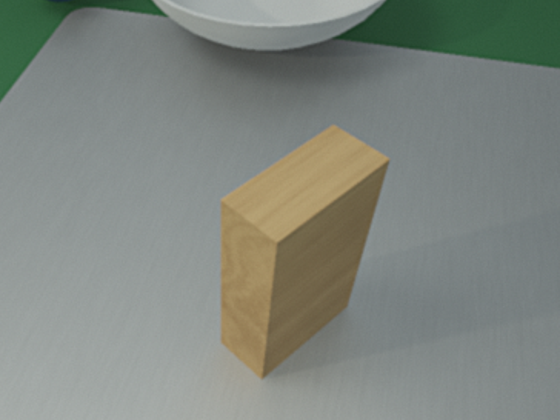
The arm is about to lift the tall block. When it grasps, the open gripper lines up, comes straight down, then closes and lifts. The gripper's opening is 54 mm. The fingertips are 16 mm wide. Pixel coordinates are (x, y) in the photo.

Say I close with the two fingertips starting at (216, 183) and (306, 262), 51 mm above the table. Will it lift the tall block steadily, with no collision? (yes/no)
no
